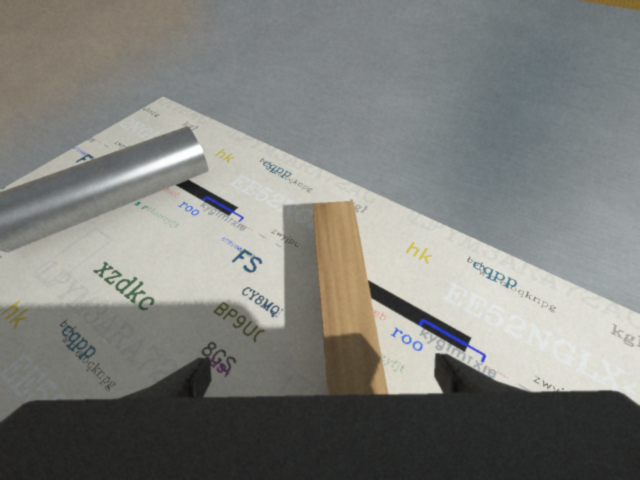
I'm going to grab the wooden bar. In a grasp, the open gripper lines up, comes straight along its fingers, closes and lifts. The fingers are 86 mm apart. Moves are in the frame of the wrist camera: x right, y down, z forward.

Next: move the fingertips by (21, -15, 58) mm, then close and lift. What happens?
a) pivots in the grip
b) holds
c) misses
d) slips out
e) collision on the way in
b
